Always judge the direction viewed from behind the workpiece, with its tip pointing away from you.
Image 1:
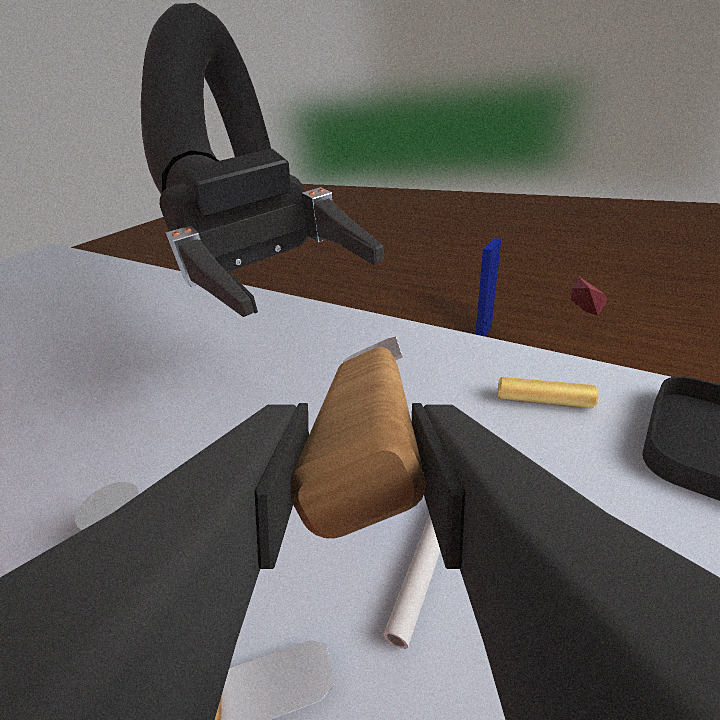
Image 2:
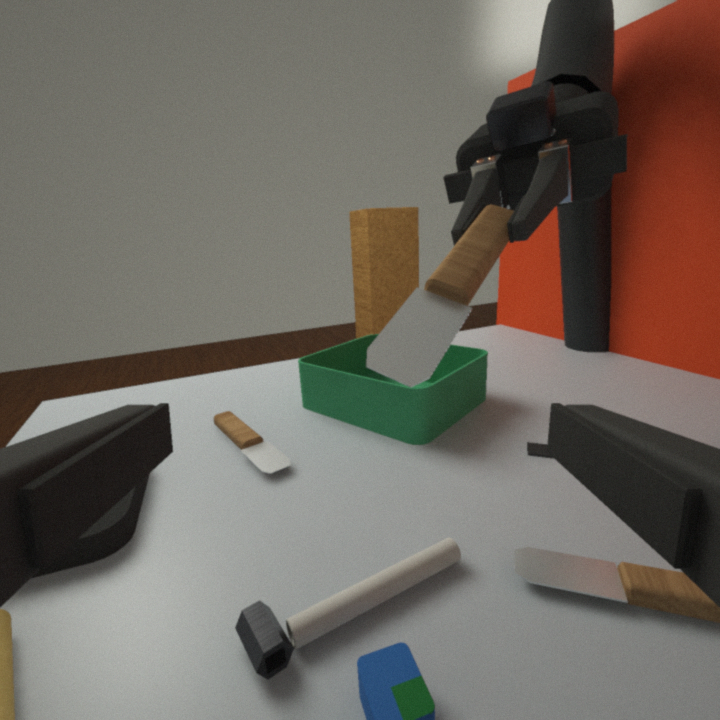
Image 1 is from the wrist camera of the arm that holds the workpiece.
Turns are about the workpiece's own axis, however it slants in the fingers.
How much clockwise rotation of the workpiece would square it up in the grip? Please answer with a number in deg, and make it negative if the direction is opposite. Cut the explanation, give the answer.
25
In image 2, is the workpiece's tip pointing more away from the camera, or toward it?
Toward
